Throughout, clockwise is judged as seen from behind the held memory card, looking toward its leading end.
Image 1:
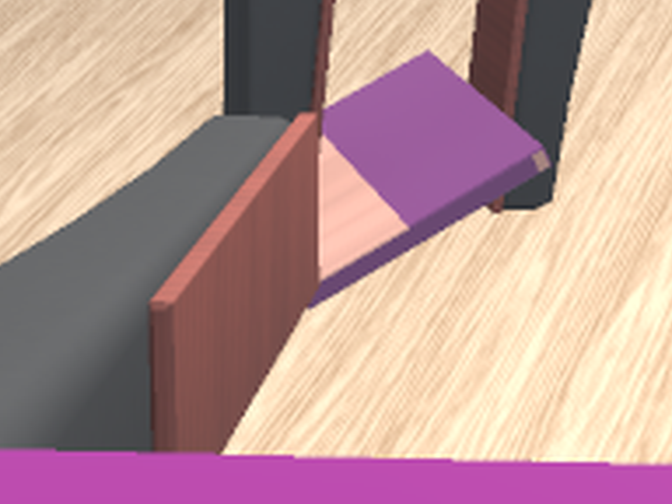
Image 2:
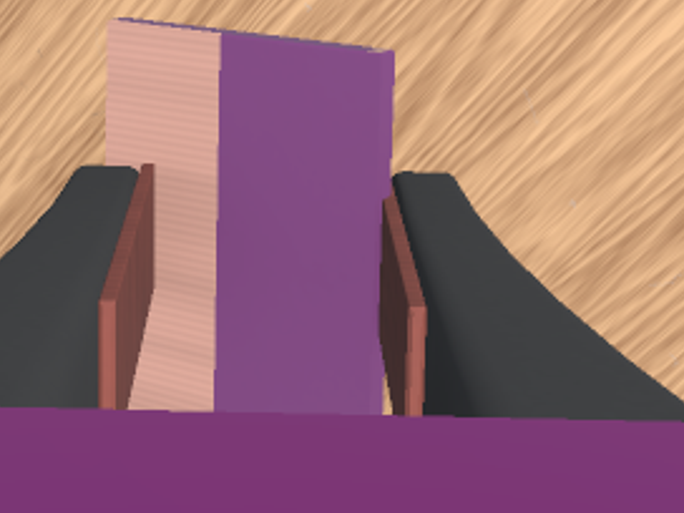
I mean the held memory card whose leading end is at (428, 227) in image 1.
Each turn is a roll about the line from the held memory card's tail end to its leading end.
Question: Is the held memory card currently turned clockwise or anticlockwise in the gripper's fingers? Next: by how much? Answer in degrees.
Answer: 31.6 deg clockwise

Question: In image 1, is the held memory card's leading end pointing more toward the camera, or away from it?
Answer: Toward

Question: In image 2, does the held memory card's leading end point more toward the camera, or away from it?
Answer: Away

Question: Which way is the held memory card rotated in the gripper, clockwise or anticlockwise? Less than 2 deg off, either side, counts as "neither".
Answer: Clockwise
